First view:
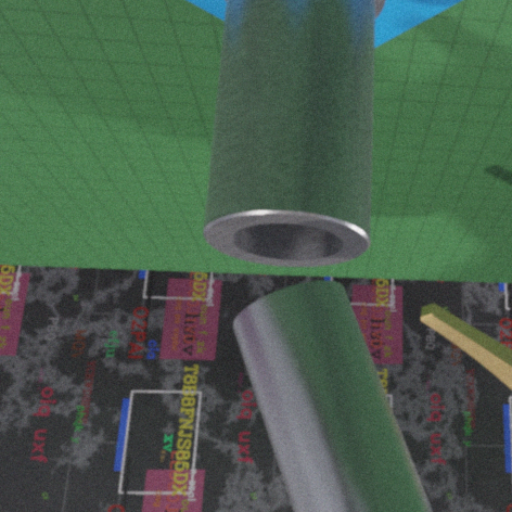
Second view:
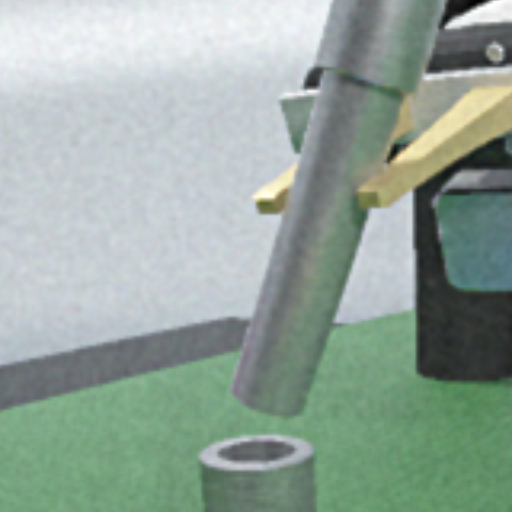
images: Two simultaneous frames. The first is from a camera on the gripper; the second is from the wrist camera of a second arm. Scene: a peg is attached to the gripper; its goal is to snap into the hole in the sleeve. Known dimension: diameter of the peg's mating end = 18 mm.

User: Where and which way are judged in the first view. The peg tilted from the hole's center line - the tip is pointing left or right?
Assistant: Left
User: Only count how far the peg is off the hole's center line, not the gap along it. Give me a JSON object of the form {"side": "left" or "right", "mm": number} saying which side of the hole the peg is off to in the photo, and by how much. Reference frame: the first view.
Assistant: {"side": "right", "mm": 0.9}
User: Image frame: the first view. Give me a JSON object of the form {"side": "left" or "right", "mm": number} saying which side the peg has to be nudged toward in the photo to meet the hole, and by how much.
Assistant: {"side": "left", "mm": 0.9}
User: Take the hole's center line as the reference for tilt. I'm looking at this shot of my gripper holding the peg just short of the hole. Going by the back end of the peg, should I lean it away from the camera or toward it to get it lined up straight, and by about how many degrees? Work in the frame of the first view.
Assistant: Away from the camera, 7.6°
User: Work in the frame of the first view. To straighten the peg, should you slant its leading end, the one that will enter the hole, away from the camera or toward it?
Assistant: toward
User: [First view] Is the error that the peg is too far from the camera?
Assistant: No
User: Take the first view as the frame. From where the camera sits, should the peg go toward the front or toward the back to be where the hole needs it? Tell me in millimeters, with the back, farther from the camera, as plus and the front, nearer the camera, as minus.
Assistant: +3.6 mm
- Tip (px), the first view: (289, 308)
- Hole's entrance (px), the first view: (288, 243)
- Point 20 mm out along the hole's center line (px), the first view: (280, 362)
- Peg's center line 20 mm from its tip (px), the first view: (333, 428)
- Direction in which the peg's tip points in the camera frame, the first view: [-0.38, -0.86, 0.35]
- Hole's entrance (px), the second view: (256, 451)
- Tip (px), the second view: (267, 398)
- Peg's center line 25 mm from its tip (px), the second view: (298, 299)
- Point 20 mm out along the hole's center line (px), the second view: (251, 367)
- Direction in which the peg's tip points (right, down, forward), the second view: [-0.24, 0.87, 0.43]
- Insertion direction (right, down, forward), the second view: [0.09, 0.97, 0.24]
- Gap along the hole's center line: 12.1 mm
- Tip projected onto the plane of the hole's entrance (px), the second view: (270, 448)
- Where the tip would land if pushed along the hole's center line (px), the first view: (294, 236)
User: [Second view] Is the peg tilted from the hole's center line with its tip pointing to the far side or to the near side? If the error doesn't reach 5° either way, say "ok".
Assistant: Far side
